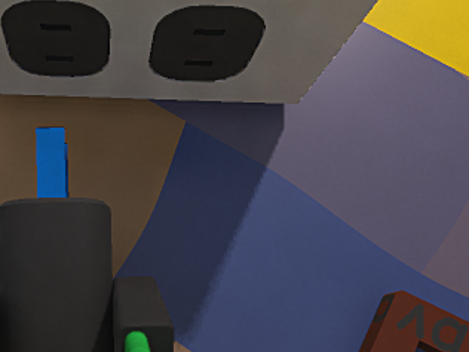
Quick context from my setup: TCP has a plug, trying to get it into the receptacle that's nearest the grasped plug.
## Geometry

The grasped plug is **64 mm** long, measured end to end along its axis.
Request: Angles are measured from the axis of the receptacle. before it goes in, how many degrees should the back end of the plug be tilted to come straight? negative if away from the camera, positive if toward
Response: +7°
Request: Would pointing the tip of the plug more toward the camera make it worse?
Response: Yes
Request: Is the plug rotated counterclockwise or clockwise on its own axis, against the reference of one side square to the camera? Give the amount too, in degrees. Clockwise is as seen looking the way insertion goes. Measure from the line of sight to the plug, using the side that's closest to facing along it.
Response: counterclockwise, 4°
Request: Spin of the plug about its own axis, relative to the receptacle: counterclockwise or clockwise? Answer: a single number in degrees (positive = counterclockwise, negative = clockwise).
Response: 0
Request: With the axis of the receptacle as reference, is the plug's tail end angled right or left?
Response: right
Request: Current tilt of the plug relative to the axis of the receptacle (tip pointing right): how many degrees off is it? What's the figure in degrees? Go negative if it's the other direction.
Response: -4
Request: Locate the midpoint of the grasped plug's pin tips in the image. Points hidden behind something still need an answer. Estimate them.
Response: [52, 135]
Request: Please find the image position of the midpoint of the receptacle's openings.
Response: [57, 43]
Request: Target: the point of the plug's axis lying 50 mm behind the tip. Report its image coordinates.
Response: [57, 347]
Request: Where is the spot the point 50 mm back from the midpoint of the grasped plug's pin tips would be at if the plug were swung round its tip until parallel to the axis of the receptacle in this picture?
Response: [42, 348]
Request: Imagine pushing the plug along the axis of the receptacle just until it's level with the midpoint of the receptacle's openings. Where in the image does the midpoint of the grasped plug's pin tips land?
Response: [57, 44]
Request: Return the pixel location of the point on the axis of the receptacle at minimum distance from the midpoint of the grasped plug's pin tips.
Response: [53, 135]
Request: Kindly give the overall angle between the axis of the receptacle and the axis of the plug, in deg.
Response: 8°
